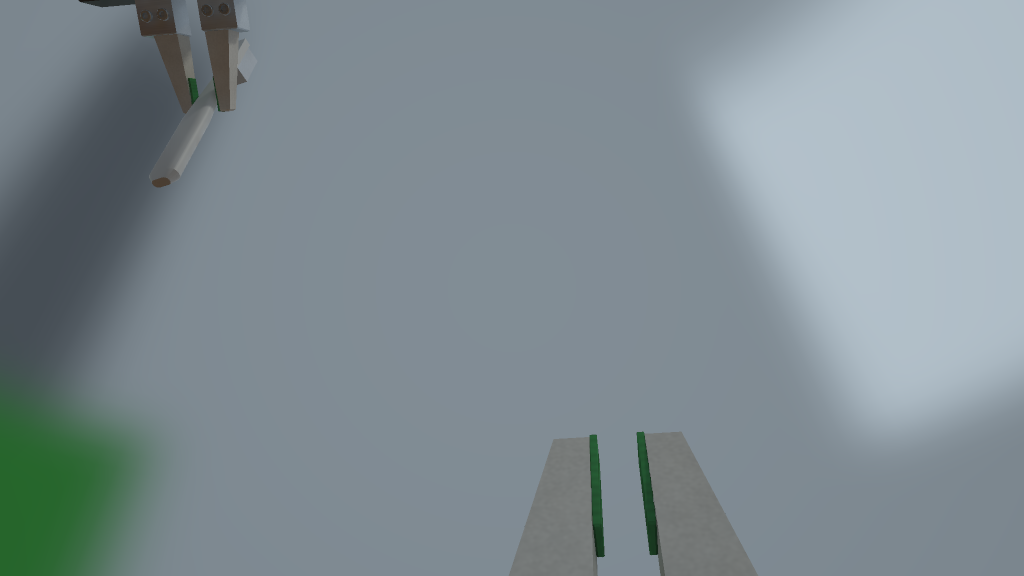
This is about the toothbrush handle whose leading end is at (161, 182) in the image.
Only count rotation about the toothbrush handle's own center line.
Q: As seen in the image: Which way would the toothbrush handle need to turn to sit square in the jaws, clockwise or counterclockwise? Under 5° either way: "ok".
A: clockwise
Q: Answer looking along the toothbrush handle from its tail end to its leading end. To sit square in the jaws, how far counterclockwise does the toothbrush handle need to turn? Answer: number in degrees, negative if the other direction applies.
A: 14
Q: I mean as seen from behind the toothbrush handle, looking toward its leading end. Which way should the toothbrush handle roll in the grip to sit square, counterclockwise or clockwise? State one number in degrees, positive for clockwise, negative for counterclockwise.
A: -14
